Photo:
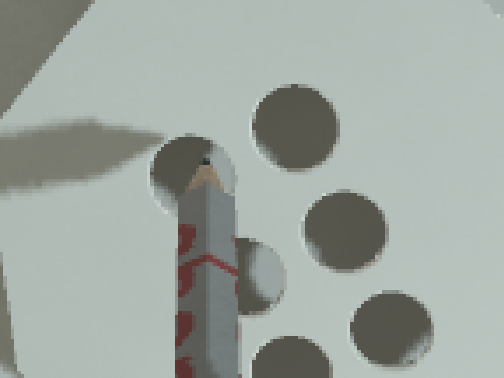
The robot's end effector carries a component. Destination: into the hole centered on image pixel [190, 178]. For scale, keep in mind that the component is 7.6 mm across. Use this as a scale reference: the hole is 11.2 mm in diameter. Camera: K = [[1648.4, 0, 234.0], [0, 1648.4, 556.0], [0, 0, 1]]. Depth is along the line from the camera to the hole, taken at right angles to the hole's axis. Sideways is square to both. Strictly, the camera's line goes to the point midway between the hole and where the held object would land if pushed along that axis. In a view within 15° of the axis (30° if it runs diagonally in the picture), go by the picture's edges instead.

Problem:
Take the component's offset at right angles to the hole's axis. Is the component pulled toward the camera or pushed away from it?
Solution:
pulled
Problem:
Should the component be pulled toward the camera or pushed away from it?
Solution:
pushed
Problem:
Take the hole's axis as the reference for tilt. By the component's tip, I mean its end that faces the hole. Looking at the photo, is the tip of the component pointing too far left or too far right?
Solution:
It's pointing too far left.
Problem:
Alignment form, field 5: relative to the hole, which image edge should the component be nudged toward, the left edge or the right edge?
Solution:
Left edge
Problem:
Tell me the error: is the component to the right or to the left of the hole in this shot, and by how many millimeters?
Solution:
To the right, 1 millimeter
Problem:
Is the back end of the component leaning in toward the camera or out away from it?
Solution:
away
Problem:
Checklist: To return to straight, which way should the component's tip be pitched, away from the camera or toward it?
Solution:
The tip should be pitched 7° away from the camera.
